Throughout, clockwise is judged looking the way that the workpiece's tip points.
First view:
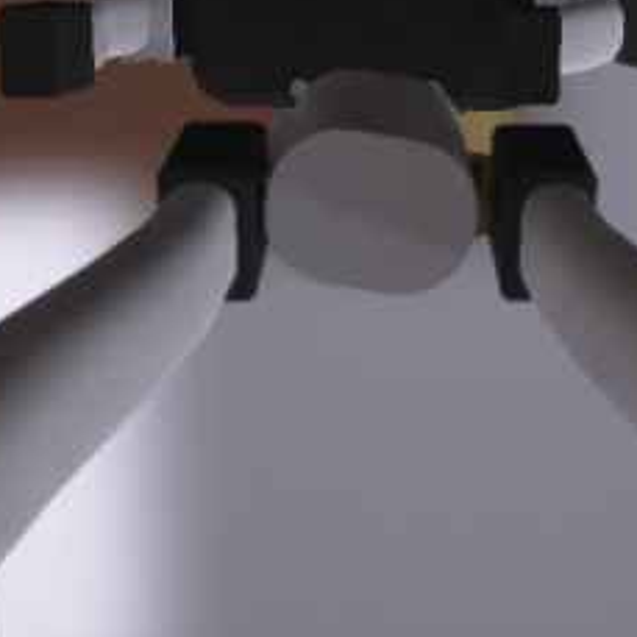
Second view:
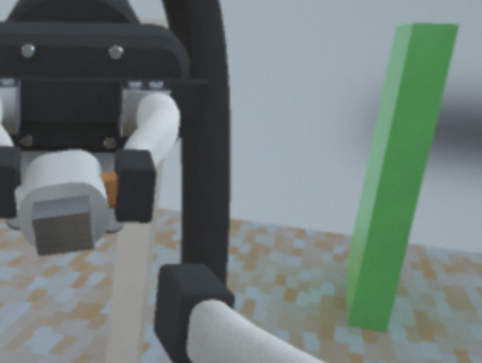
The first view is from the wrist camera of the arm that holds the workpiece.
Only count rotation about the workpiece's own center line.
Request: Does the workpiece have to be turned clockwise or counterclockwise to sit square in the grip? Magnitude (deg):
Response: Counterclockwise, 9.9°

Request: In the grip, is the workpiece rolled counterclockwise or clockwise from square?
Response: Clockwise
